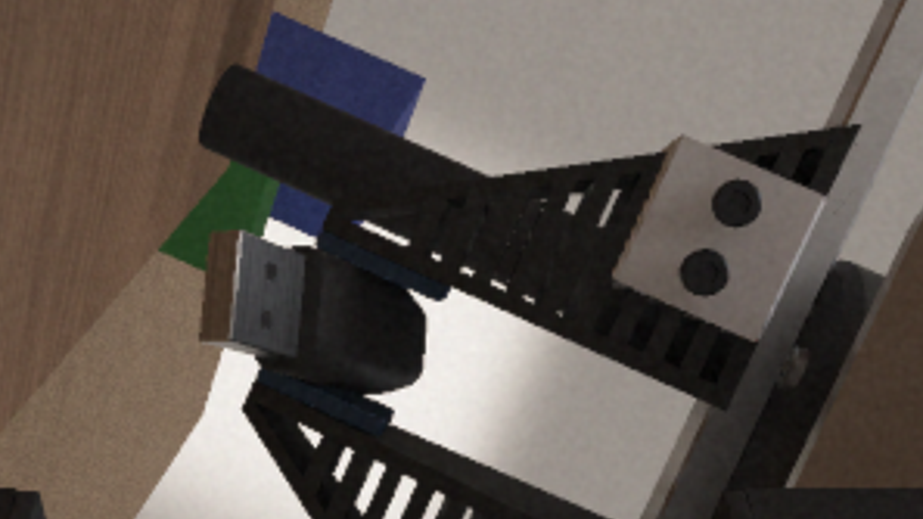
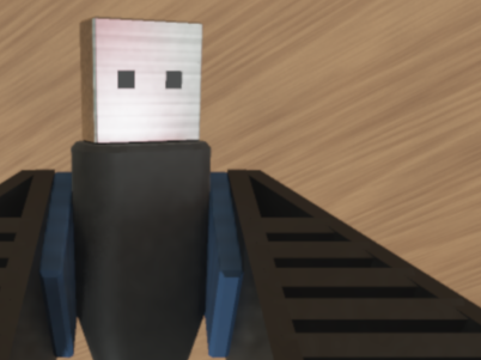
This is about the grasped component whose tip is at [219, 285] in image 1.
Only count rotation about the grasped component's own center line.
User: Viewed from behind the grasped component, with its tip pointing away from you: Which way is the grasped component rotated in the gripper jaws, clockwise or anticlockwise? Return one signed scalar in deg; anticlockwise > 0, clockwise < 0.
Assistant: -24
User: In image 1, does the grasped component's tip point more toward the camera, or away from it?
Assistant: toward
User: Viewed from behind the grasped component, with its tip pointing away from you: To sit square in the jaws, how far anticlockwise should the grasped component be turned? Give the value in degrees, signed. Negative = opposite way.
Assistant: 24
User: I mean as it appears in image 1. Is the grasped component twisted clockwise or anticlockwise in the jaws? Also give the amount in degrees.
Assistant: anticlockwise, 24°
